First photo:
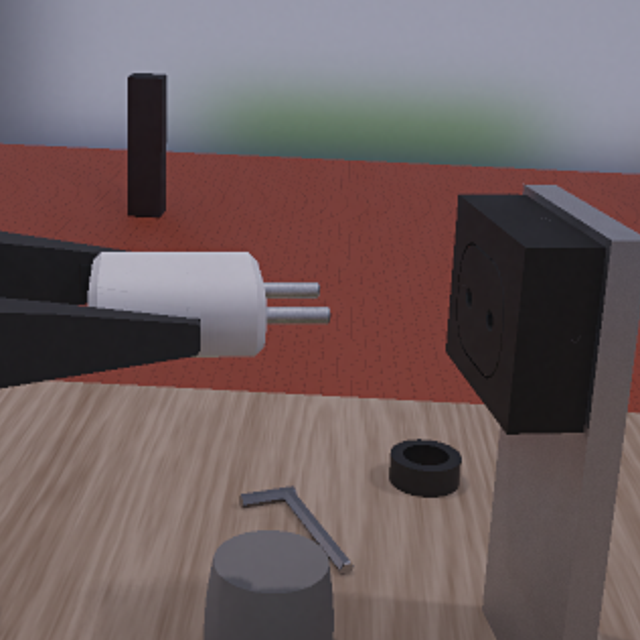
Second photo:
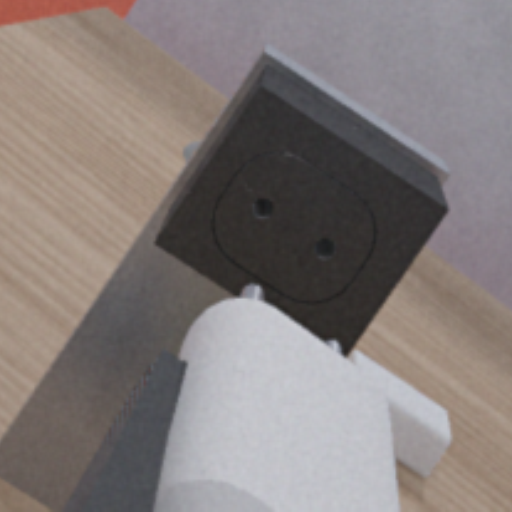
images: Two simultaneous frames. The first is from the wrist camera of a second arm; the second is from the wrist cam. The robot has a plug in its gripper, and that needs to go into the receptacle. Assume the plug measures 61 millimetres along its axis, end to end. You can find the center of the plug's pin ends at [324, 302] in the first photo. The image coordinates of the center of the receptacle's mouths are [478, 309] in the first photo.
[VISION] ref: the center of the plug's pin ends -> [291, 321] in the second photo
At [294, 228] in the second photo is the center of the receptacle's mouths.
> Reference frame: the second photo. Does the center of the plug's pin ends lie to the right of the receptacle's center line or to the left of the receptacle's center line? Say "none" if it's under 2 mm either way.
none
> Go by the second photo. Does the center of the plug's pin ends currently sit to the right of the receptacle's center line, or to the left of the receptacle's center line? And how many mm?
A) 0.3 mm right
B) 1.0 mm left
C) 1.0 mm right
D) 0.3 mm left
C
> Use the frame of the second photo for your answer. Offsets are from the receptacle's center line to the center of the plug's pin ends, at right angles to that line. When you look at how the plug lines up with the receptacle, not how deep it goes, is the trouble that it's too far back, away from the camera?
No
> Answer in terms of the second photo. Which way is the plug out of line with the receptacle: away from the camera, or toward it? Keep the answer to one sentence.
It is out of line toward the camera.
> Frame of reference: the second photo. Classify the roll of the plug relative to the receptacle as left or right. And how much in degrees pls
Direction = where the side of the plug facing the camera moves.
Right, 2°
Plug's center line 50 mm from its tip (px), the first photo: [135, 303]
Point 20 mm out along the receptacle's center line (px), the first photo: [407, 309]
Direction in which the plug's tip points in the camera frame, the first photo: [0.99, 0.00, 0.13]
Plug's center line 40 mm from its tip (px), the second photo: [277, 481]
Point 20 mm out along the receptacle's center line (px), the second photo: [290, 269]
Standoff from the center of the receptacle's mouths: 43.2 mm
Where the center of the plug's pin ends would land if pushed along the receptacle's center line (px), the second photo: [298, 221]
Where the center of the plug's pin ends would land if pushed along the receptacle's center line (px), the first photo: [479, 301]
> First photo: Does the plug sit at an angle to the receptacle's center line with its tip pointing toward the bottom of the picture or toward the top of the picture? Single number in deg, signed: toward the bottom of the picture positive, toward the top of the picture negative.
0
